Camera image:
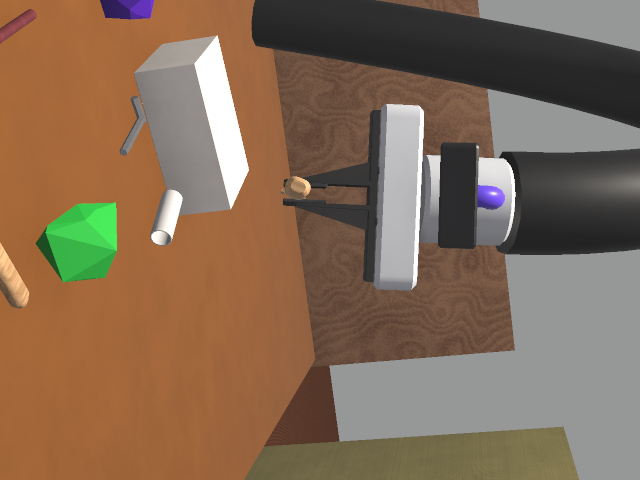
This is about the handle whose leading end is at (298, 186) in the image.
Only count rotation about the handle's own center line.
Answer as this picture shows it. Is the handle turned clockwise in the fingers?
yes
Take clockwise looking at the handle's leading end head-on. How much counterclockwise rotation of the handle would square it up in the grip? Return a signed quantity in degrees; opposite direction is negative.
18
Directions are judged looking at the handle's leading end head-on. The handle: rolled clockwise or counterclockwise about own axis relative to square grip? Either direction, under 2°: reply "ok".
clockwise
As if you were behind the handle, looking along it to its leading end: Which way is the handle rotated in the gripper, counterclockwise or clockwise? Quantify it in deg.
counterclockwise, 18°
